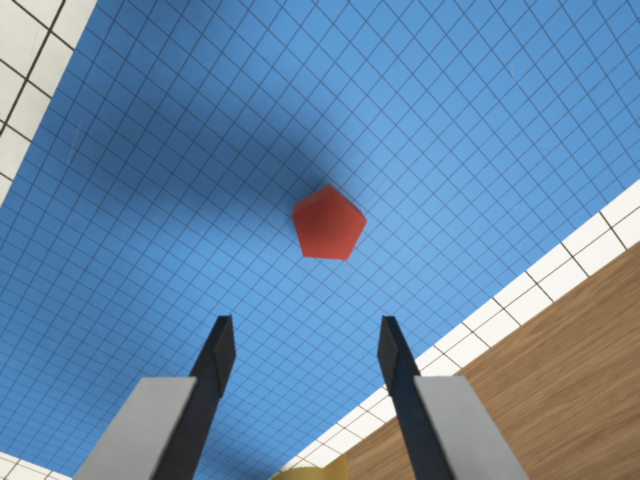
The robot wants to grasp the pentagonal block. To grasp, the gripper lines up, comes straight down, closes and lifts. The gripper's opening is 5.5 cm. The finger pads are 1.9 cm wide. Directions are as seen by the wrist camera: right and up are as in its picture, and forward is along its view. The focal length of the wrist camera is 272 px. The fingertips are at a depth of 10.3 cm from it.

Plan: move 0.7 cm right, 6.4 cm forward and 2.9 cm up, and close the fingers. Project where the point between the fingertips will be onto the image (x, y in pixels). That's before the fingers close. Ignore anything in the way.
[323, 252]

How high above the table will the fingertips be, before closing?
1.8 cm

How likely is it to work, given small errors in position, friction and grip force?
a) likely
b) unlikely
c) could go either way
a
